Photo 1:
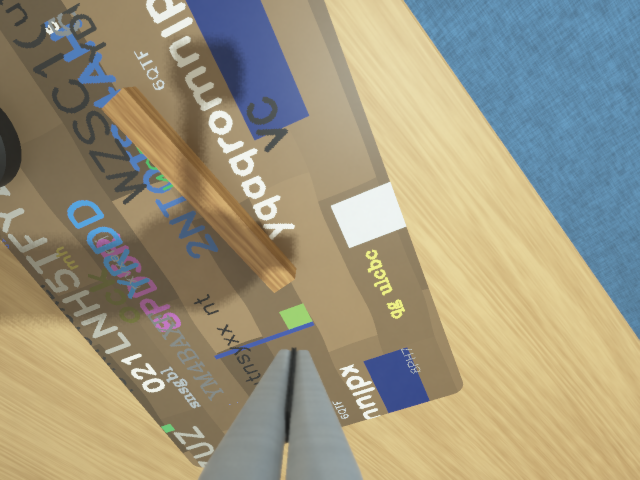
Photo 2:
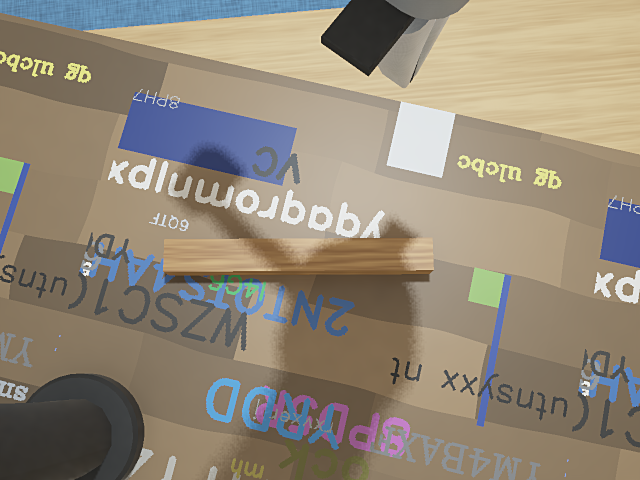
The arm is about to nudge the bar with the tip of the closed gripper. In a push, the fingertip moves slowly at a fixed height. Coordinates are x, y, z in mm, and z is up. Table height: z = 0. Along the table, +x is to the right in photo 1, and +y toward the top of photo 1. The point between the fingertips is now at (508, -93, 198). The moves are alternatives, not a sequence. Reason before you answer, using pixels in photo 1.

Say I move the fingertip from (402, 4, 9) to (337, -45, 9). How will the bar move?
Center of mass: (210, 198)
Path: (169, 86) to (99, 151)
Looking along the push, its line passes 83 mm right of the center of mass.
Pushing on the right turns it counterclockwise.
Answer: It slides, and turns counterclockwise by about 30° (seen from above).

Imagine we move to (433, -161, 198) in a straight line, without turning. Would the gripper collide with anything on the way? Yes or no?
Path of the gripper's tip: (294, 362) to (144, 470)
Height above the table: 198 mm to 198 mm
Nothing is in the way.
Answer: No
